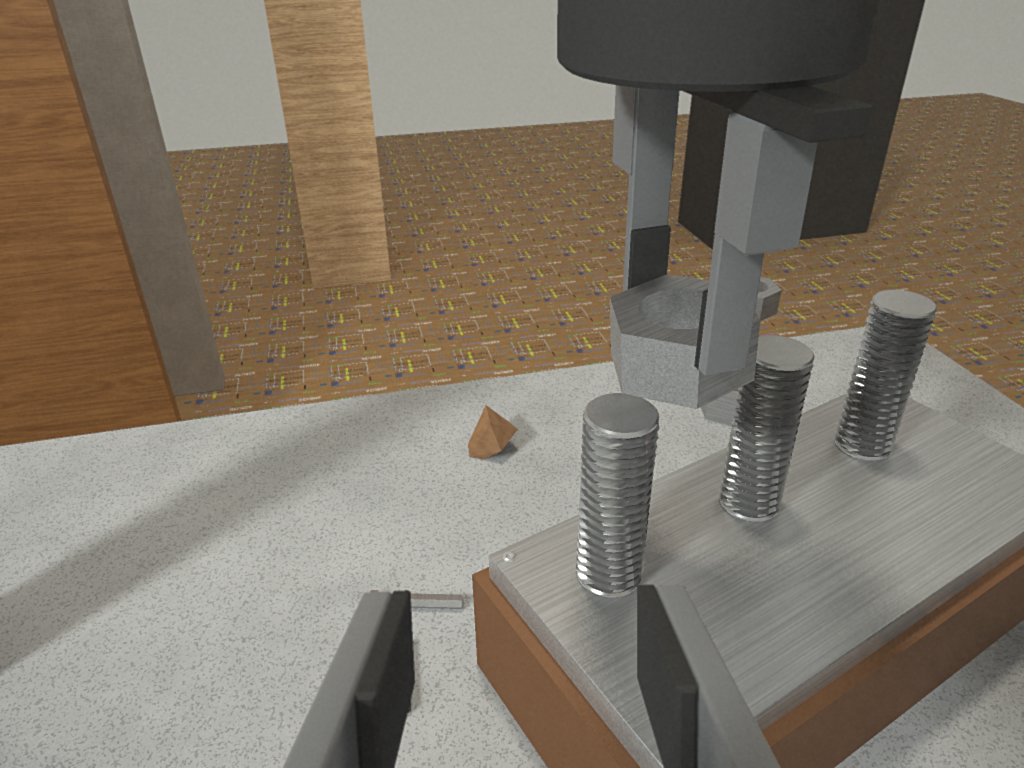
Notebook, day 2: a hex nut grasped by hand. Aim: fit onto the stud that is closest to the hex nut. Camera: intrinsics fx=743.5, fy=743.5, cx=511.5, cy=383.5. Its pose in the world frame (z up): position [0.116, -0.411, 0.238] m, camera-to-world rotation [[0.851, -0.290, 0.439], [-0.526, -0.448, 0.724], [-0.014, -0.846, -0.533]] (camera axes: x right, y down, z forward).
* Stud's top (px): [621, 412]
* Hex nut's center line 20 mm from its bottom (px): [681, 309]

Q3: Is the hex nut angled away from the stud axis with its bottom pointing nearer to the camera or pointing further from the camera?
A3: Further

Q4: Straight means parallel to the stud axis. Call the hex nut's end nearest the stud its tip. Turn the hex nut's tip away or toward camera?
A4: toward
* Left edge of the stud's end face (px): [586, 408]

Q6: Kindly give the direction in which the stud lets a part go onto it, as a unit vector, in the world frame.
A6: [0.00, 0.00, -1.00]

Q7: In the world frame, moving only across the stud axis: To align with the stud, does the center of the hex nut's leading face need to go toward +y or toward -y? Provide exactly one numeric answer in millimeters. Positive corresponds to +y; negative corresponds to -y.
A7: 5.1
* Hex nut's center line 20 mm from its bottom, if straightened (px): [686, 307]
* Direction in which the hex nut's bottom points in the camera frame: [0.09, 0.83, 0.55]

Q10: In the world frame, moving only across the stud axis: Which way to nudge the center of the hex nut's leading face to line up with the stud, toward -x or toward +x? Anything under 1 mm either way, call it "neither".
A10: -x
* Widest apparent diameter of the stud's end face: 71 px
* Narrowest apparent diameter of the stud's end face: 39 px
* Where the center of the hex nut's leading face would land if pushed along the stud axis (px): [675, 402]
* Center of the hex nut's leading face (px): [679, 367]

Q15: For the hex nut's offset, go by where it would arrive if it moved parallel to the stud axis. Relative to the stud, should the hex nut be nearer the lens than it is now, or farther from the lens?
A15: Nearer

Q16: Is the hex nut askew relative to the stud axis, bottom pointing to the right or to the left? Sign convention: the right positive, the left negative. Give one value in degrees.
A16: 4.2

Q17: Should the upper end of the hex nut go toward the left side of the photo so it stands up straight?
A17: No
